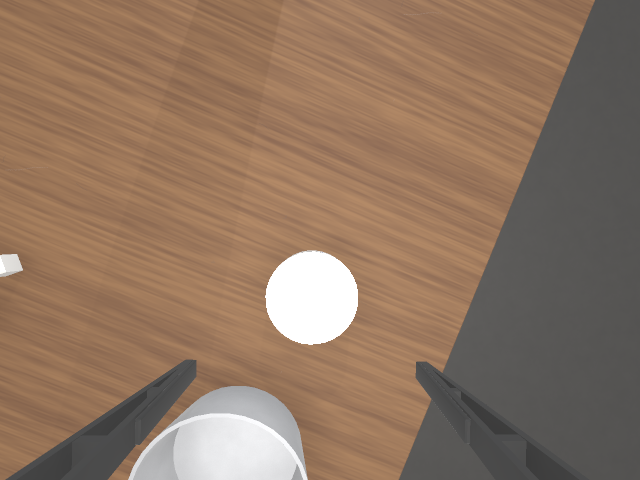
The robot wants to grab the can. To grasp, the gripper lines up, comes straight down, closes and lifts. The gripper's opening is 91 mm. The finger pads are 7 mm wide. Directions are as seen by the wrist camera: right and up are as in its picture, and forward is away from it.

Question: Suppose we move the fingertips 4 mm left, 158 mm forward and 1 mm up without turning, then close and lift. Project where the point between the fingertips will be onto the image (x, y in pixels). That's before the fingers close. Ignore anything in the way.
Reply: (311, 292)

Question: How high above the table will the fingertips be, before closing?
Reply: 10 mm

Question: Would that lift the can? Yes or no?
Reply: Yes

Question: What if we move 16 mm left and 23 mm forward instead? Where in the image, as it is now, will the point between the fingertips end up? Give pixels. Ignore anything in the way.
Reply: (279, 346)

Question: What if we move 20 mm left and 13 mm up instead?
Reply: (260, 337)

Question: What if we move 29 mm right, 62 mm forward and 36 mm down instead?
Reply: (356, 378)

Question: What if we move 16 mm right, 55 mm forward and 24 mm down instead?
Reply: (338, 364)
